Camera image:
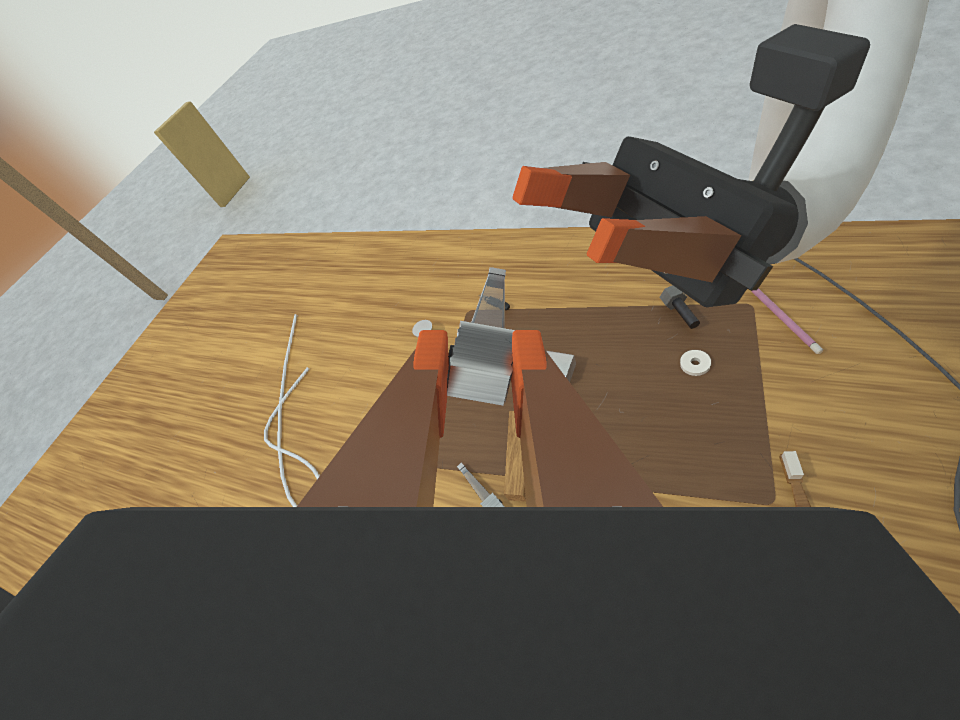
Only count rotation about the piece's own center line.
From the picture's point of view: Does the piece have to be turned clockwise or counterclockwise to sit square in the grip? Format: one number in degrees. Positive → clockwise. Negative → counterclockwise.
-8
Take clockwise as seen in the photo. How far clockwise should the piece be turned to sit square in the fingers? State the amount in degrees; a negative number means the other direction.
-8
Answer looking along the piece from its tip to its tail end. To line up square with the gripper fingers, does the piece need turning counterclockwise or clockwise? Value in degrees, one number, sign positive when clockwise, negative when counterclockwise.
8
